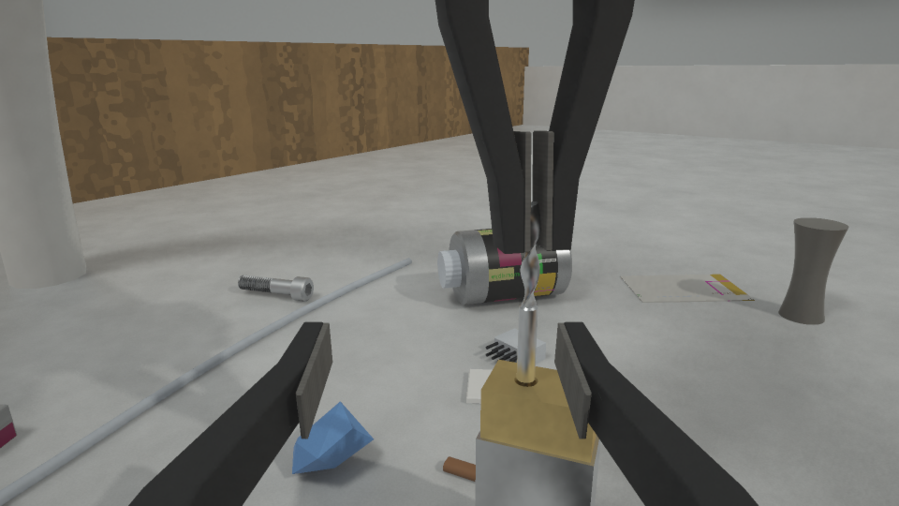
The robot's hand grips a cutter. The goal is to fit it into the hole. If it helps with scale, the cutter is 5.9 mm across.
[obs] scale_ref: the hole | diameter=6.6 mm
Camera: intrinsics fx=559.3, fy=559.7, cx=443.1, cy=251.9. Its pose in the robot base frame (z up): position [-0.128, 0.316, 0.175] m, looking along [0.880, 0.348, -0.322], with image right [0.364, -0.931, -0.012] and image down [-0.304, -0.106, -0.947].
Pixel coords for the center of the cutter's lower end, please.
(525, 379)
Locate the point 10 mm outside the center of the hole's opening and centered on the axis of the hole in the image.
(527, 353)
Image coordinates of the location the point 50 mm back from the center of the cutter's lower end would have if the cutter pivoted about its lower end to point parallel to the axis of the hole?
(531, 233)
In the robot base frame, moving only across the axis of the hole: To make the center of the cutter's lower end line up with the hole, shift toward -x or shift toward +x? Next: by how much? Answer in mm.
0 mm
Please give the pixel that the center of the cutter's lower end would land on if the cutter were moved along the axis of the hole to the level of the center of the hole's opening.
(525, 379)
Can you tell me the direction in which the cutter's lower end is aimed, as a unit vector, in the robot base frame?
[0.00, 0.00, -1.00]
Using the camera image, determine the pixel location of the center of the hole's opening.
(526, 380)
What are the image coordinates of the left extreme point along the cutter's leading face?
(518, 379)
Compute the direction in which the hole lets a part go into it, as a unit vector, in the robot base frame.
[0.00, 0.00, -1.00]
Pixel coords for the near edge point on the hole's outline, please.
(525, 385)
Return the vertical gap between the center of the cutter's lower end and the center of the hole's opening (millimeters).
0 mm
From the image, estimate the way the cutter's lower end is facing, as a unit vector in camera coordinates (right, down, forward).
[0.01, 0.95, 0.32]
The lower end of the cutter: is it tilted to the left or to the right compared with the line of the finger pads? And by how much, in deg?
0°
